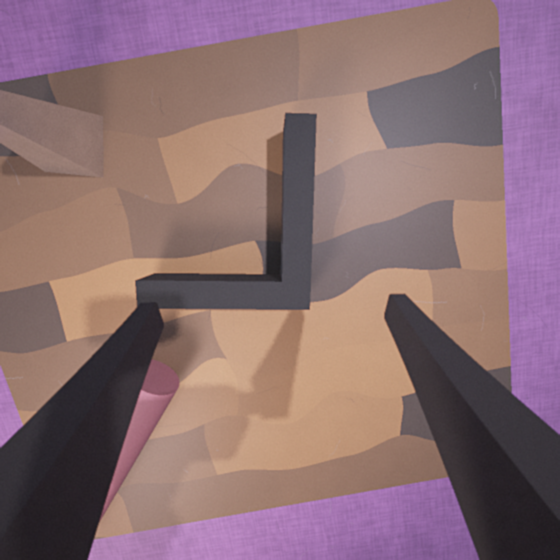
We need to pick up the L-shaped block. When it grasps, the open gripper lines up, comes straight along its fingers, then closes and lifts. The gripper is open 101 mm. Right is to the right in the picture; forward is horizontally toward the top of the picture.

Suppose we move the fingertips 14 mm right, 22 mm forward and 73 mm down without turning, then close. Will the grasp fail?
No.

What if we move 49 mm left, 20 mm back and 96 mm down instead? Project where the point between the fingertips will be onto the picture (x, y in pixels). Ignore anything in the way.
(210, 301)

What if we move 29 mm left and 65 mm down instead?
(230, 282)
